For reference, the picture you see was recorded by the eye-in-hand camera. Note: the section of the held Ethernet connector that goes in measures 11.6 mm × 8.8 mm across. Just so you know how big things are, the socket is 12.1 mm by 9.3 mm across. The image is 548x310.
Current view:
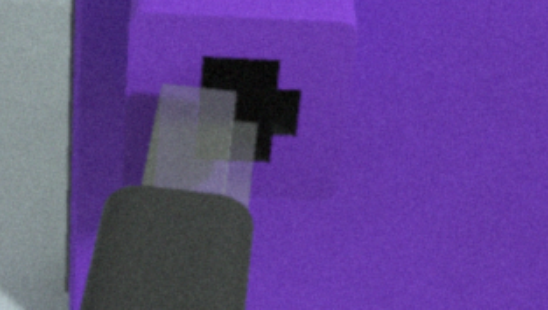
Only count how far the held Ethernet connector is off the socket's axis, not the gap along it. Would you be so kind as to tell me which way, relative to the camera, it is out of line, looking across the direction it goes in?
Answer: Away from the camera

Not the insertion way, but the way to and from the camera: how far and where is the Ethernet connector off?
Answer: 1.2 mm too far from the camera

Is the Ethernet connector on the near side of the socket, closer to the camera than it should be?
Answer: No

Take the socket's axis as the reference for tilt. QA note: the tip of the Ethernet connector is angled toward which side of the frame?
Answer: Right

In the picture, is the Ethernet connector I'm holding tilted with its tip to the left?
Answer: No

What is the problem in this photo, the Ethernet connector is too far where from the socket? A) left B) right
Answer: A
